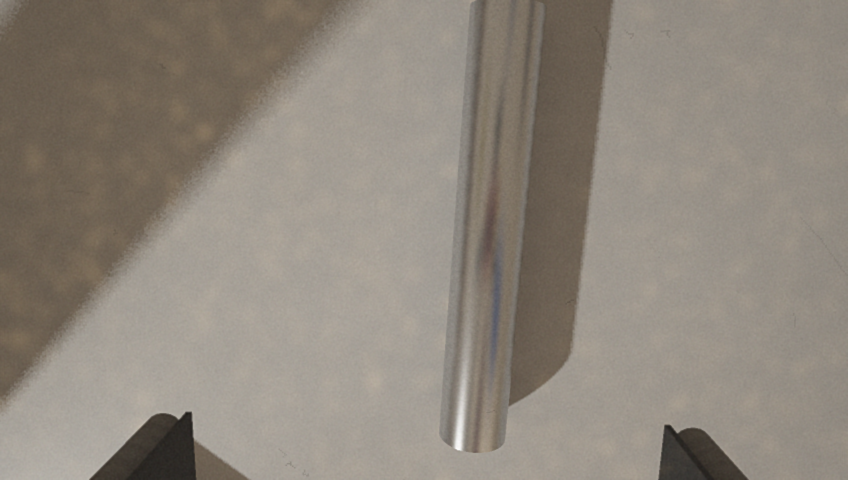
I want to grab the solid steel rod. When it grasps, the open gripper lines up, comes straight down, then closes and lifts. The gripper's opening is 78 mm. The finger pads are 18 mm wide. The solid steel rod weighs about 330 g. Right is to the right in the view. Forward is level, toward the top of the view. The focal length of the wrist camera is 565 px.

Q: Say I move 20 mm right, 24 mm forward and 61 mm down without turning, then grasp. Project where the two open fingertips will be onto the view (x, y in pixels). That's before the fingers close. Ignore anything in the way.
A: [356, 248] and [650, 255]

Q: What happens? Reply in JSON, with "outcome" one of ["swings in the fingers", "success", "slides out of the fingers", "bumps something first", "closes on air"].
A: {"outcome": "closes on air"}

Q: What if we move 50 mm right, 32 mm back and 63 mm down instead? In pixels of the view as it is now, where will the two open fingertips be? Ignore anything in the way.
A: [466, 437] and [739, 444]
